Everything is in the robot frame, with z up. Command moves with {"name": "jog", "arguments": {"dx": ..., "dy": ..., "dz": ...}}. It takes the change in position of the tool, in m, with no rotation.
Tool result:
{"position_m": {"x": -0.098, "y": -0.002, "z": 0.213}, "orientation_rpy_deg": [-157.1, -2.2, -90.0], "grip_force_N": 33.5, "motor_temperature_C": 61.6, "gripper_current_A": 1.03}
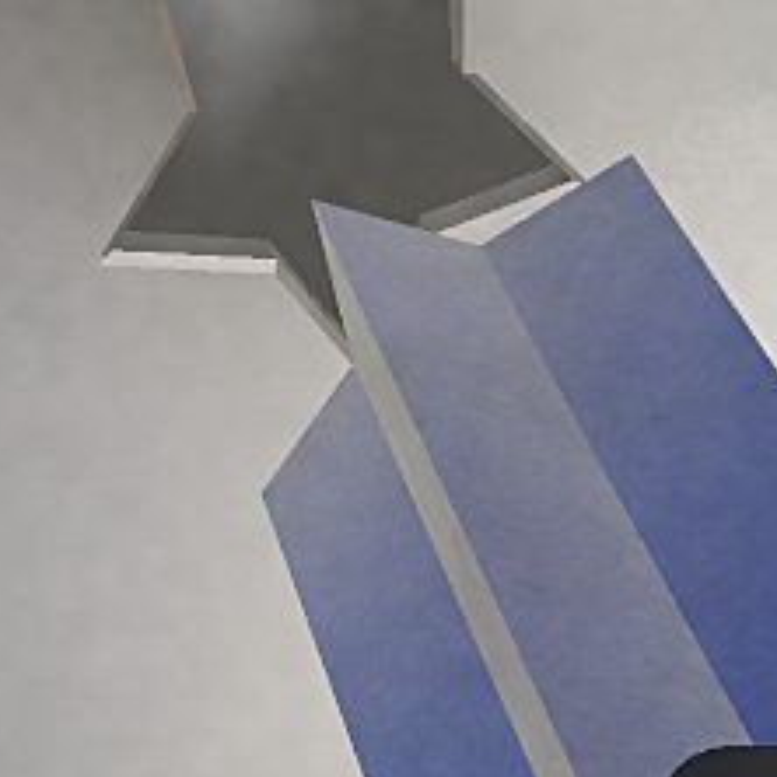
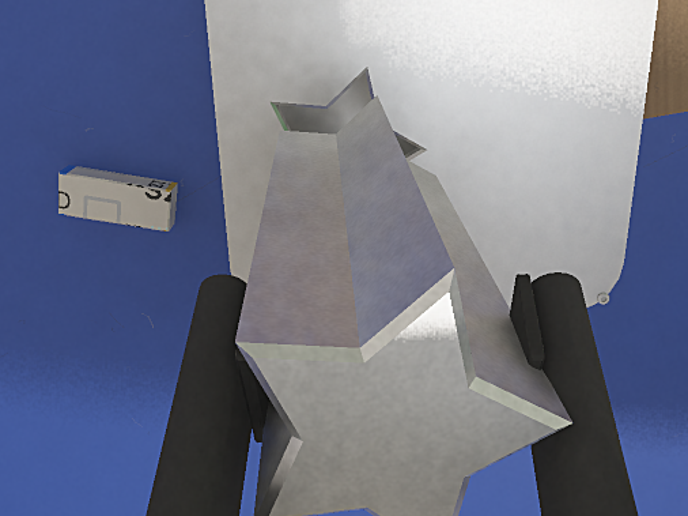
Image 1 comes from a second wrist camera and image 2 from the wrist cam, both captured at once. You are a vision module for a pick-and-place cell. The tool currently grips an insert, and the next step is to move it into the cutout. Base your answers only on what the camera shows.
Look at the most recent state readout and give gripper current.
1.03 A

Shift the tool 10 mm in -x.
{"name": "jog", "arguments": {"dx": -0.010, "dy": 0.000, "dz": 0.000}}
